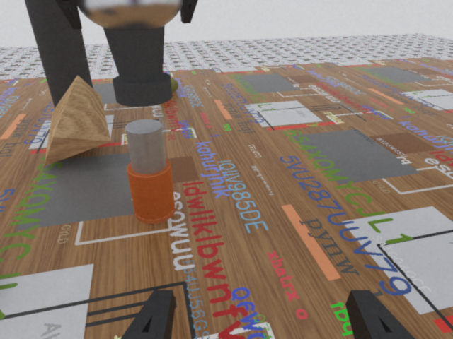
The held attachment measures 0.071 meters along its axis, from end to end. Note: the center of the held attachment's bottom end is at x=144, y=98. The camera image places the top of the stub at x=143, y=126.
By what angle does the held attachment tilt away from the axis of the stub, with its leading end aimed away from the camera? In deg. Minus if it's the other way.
-1
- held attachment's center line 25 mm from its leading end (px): x=138, y=57
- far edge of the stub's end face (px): x=142, y=119
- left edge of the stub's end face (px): x=125, y=127
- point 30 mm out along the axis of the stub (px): x=137, y=82
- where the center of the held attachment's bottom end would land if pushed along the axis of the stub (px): x=148, y=127
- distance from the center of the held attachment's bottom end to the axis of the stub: 5 mm
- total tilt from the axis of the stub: 2 degrees
